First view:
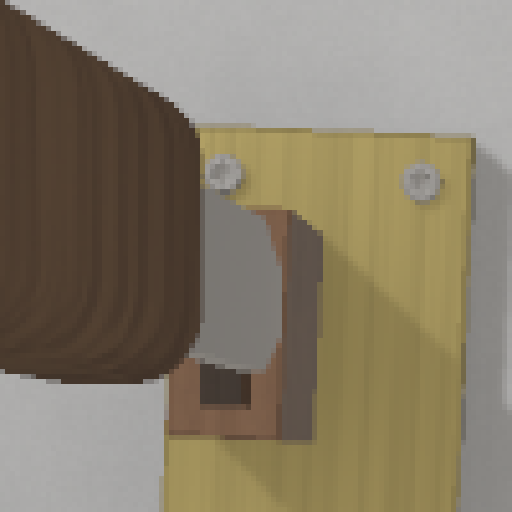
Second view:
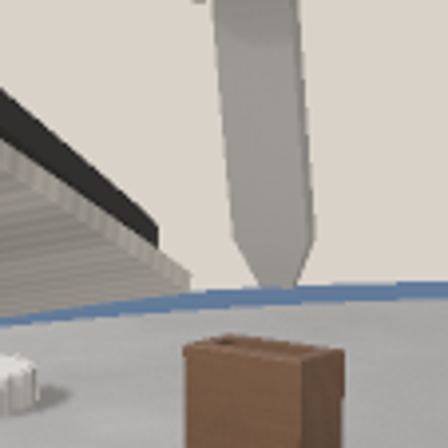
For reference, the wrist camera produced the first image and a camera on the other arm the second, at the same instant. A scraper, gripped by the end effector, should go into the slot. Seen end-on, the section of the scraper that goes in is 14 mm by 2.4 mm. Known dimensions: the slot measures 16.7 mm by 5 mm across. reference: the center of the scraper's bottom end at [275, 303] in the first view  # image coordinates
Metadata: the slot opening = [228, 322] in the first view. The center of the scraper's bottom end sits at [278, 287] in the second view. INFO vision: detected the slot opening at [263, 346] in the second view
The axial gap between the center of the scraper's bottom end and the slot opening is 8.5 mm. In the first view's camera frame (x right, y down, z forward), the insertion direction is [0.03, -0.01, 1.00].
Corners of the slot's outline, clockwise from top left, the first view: [206, 236], [257, 239], [249, 408], [198, 405]
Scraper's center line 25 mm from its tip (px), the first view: [197, 273]
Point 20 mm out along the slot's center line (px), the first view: [195, 311]
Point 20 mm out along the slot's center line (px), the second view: [265, 217]
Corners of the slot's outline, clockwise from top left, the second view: [211, 342], [231, 337], [316, 350], [297, 355]
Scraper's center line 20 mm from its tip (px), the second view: [267, 162]
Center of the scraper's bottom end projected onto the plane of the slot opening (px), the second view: [277, 339]
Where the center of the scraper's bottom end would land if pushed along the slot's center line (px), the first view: [286, 308]

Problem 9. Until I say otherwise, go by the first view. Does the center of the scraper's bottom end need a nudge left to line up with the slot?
Yes

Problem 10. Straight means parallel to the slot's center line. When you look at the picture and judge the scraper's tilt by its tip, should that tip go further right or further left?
The tip should go further left.

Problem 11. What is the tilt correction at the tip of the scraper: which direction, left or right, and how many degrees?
Left, 8°

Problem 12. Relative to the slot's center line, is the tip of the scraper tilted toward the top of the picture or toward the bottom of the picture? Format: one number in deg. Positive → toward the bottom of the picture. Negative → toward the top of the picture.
2

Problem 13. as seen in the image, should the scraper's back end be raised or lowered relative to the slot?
it should be lowered.

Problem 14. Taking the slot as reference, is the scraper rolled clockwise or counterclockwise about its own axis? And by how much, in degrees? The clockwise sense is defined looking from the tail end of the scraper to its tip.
3 deg counterclockwise

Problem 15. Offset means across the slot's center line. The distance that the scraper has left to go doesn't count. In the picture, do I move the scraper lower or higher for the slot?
Move it lower in the picture.

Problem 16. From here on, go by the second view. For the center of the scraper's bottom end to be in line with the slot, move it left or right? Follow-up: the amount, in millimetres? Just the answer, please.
2.2 mm left
